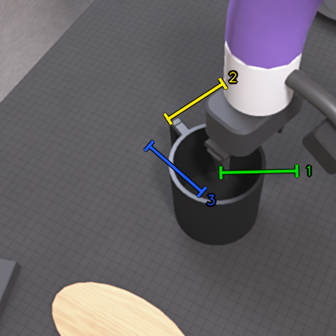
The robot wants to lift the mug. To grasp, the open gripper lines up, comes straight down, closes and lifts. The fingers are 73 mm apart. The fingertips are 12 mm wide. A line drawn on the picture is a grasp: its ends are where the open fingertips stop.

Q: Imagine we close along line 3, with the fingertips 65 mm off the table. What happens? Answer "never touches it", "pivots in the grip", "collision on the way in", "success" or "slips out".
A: success
